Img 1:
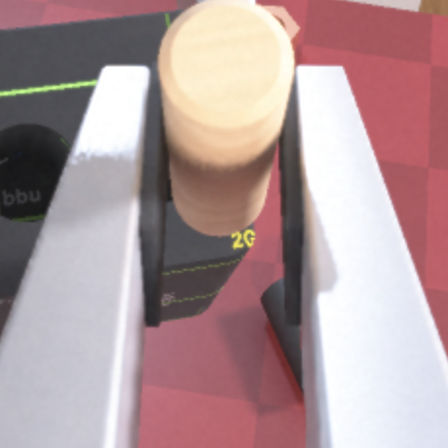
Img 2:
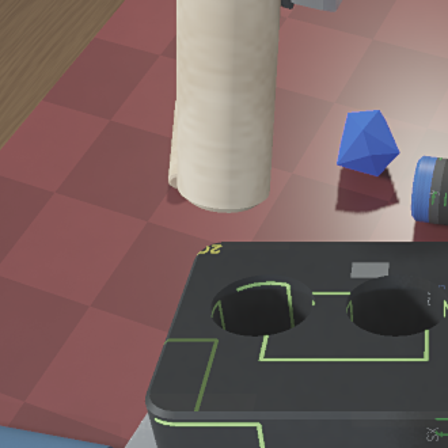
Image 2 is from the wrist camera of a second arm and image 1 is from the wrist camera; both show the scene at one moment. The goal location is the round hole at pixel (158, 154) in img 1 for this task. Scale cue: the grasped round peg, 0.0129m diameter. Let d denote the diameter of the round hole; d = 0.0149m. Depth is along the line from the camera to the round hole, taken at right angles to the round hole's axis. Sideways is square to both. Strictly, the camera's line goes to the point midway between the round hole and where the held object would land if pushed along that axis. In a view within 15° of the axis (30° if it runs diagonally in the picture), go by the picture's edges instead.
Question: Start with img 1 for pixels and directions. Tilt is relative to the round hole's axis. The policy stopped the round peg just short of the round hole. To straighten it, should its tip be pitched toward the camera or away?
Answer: Its tip should be pitched toward the camera.

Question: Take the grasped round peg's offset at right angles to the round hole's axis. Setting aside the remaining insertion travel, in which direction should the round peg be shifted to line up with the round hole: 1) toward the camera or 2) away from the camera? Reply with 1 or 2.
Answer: 2

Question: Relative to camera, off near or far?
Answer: Near

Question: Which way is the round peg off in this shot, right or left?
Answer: It's off to the right.

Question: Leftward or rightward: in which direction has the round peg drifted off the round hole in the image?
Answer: Rightward

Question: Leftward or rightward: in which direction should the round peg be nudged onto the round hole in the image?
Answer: Leftward

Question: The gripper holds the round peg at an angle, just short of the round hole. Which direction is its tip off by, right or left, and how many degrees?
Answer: Right, 6 degrees

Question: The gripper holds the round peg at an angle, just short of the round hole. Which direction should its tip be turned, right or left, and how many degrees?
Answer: Left, 6 degrees

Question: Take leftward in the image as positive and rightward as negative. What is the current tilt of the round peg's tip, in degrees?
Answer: -6°
